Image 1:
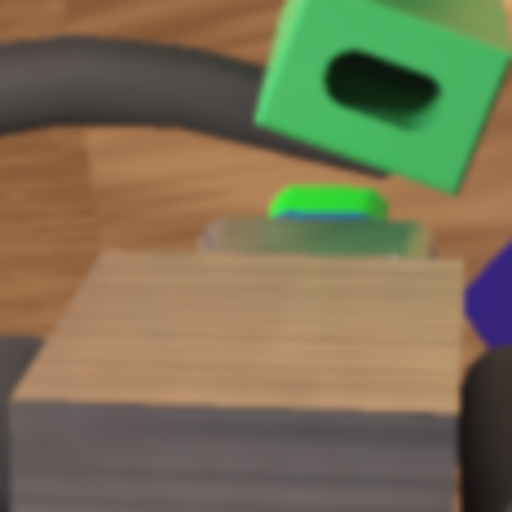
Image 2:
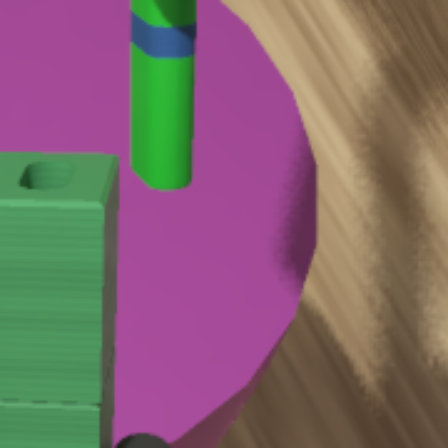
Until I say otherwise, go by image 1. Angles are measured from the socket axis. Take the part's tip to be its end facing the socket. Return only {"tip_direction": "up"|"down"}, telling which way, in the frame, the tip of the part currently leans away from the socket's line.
{"tip_direction": "down"}

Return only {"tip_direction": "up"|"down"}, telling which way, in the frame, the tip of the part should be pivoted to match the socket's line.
{"tip_direction": "up"}

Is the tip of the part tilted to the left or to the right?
The tip is tilted to the right.

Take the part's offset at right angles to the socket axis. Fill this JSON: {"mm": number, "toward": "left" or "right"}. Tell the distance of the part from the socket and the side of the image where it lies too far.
{"mm": 3.3, "toward": "left"}

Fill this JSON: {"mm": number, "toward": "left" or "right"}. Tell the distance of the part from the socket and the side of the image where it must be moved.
{"mm": 3.3, "toward": "right"}

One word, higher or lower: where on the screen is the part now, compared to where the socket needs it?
lower

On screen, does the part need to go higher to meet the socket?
Yes

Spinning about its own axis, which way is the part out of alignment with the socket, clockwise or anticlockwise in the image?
It's out anticlockwise.
